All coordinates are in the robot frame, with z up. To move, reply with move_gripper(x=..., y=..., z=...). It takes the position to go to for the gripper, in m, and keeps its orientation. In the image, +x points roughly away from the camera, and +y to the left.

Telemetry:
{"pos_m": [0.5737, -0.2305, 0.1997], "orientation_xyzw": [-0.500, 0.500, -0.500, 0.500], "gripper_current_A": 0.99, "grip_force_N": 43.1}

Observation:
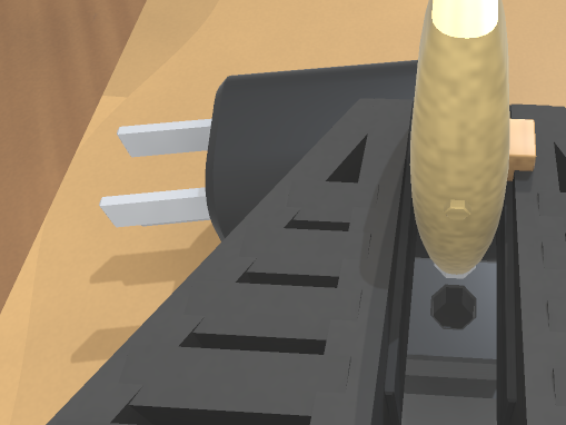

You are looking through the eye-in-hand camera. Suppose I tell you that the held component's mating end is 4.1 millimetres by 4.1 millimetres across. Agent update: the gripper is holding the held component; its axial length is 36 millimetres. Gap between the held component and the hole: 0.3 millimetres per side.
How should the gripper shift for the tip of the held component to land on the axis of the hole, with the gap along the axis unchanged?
move_gripper(x=0.5737, y=-0.2305, z=0.1997)

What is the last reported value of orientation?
[-0.500, 0.500, -0.500, 0.500]

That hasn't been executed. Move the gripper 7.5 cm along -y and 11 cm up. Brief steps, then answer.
Now at [0.5737, -0.2305, 0.1997]
Move by [0.0000, -0.0750, 0.1100]
x: 0.5737 + 0.0000 = 0.5737
y: -0.2305 - 0.0750 = -0.3055
z: 0.1997 + 0.1100 = 0.3097
=> move_gripper(x=0.5737, y=-0.3055, z=0.3097)
